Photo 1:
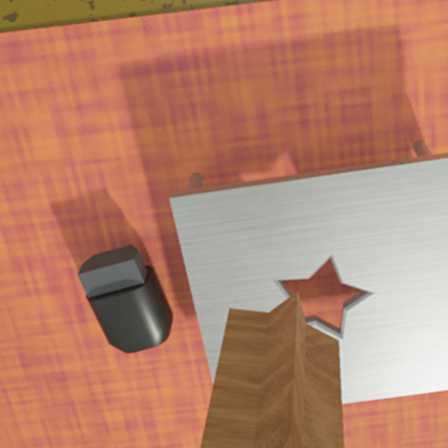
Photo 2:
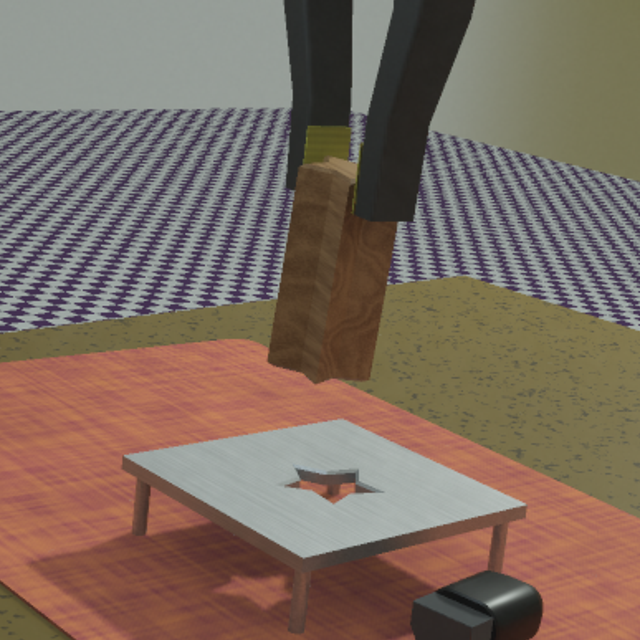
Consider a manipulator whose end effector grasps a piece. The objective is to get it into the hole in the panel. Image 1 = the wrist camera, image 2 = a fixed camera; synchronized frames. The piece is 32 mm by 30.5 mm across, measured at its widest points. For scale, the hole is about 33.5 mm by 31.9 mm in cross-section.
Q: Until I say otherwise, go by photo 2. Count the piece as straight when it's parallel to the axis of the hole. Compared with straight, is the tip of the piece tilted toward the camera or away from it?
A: The tip is tilted 3.3° away from the camera.

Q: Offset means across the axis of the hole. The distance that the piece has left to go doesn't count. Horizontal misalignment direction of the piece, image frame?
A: left

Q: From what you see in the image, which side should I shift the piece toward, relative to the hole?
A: The right

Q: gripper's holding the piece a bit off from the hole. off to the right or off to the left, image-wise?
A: to the left

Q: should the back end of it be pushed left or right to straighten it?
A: left

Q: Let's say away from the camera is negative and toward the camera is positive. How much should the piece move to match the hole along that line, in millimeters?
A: -24.5 mm

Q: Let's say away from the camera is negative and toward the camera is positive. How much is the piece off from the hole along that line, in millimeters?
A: +24.5 mm

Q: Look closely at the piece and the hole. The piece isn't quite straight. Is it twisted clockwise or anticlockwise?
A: clockwise
